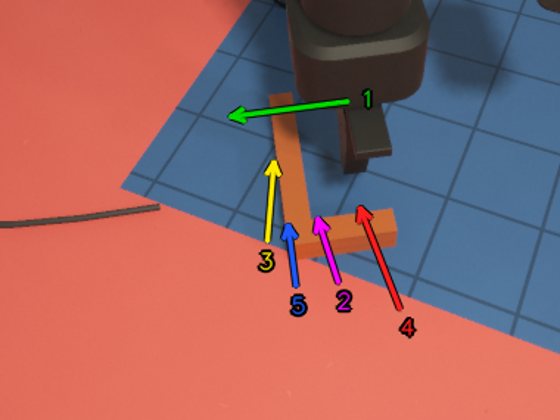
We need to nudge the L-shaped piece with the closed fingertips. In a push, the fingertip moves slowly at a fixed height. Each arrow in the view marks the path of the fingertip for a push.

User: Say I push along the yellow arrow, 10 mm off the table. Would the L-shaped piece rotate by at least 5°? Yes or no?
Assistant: No
